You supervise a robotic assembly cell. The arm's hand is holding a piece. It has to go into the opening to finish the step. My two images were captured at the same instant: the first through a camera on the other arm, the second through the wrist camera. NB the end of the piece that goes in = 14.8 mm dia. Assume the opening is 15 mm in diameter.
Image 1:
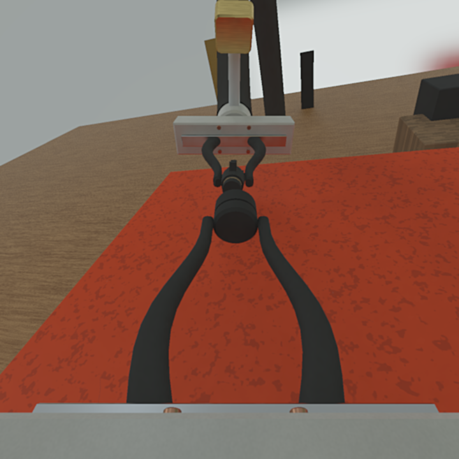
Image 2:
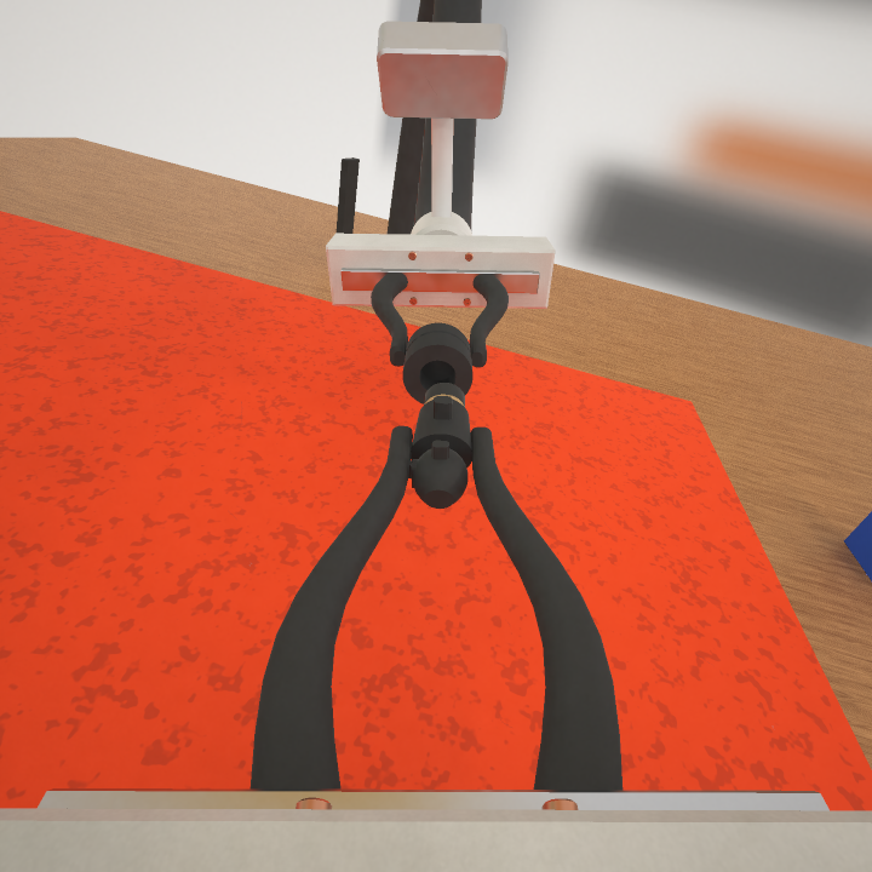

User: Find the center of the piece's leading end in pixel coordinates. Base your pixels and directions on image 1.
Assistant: [231, 190]
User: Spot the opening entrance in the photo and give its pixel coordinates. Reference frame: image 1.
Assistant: [235, 207]
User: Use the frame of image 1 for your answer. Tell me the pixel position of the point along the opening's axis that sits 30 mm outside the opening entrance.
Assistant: [235, 187]
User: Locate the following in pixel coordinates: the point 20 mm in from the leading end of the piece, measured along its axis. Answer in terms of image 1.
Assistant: [232, 181]
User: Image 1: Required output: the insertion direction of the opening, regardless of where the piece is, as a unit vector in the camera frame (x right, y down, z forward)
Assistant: [0.00, 0.60, -0.80]
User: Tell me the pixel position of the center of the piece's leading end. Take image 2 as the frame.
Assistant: [444, 397]
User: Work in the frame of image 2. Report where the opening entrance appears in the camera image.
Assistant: [437, 377]
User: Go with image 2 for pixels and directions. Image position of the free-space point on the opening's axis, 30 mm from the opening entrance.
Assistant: [436, 417]
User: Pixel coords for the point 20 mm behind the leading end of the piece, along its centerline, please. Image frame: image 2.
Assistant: [442, 435]
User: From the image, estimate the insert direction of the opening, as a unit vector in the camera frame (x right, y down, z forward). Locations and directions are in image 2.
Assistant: [0.00, -0.57, 0.82]
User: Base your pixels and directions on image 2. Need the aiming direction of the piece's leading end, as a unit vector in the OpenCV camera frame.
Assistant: [0.03, -0.70, 0.72]
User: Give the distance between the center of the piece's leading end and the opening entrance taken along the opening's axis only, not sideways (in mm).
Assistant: 20.3
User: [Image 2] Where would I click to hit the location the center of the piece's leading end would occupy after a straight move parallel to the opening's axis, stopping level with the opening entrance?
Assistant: [445, 371]
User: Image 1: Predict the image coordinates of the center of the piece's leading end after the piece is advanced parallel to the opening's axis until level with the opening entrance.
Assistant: [231, 204]
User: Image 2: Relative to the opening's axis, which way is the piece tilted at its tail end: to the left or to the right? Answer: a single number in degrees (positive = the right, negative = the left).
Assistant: -1.9
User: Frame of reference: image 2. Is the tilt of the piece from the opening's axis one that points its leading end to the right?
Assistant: yes
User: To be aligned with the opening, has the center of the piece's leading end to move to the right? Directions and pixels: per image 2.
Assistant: no
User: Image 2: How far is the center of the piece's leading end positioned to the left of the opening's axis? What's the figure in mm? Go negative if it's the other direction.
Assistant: -2.9
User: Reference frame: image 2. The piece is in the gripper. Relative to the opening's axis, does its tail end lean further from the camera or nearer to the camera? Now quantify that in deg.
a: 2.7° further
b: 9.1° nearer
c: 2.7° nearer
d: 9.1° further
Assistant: d
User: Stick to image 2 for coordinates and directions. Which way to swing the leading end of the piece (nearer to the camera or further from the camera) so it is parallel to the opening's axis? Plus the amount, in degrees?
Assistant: 9.1° further
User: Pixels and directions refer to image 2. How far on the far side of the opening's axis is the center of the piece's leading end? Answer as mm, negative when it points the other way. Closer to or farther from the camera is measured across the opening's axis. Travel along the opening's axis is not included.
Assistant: -2.6
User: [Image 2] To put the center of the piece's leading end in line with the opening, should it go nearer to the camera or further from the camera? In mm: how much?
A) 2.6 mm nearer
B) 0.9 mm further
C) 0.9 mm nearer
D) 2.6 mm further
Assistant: D
